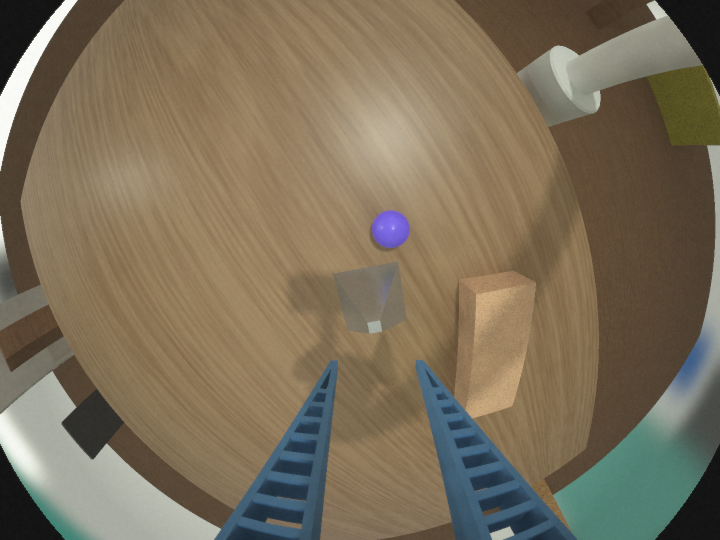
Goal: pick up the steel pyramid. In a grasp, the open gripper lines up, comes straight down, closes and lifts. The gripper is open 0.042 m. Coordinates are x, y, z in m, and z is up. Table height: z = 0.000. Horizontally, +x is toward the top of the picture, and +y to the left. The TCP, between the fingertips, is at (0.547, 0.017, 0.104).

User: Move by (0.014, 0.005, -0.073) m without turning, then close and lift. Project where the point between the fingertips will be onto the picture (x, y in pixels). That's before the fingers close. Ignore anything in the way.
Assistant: (365, 293)

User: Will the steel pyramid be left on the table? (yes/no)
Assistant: yes

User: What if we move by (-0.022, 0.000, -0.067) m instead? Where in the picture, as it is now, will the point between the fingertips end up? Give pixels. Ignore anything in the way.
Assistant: (371, 337)

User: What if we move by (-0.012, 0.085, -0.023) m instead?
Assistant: (248, 351)

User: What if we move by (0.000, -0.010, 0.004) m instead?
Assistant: (396, 368)

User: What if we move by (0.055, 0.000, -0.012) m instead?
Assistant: (378, 258)
